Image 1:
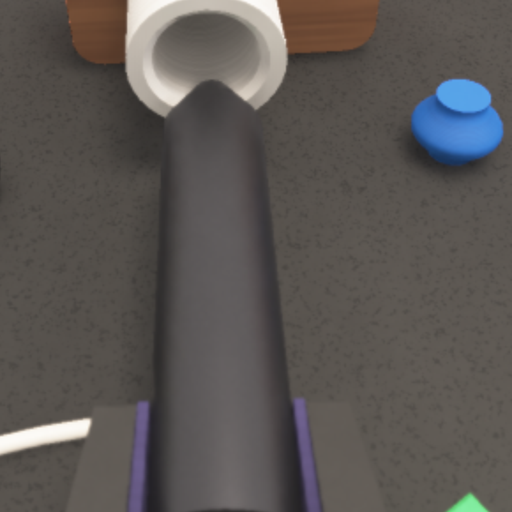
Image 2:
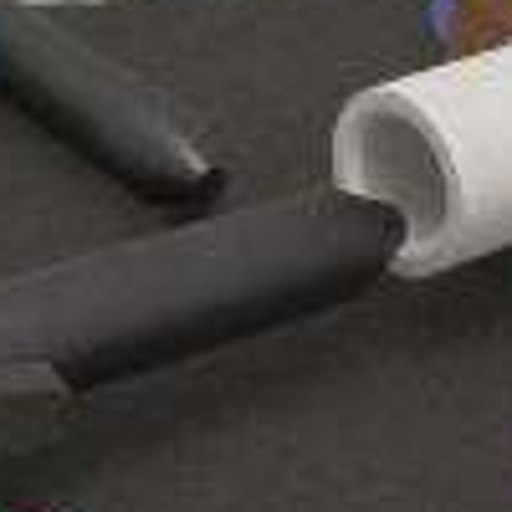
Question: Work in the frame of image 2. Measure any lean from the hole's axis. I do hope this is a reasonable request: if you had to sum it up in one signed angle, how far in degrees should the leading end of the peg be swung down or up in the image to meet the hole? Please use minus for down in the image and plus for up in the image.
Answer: +2°
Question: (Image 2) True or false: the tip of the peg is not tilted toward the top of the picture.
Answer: True
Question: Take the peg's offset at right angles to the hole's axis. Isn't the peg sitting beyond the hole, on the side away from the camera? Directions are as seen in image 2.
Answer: Yes
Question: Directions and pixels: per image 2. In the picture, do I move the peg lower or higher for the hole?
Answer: Move it higher in the picture.
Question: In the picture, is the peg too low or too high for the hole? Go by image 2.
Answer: It's too low in the picture.
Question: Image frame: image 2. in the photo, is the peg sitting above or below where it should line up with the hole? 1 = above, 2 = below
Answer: 2
